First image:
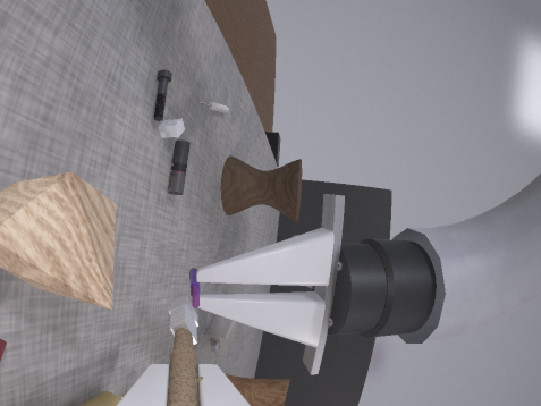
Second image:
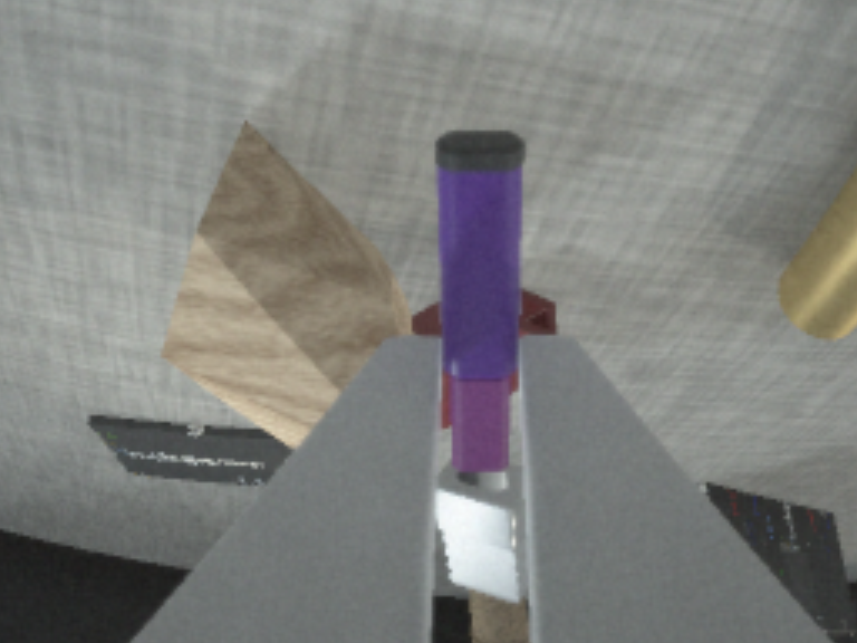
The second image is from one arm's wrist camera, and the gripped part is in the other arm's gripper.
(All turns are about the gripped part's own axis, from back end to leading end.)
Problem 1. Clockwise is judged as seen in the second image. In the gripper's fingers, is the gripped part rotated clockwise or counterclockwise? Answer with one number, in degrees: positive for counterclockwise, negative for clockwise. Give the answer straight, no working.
-27

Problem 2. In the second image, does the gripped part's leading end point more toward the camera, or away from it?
Toward

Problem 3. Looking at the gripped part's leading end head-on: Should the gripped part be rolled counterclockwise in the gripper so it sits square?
Yes

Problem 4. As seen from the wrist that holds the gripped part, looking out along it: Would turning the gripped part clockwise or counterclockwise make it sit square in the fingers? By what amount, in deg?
Clockwise, 27 degrees

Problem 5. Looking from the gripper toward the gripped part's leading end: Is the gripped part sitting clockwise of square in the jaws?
No
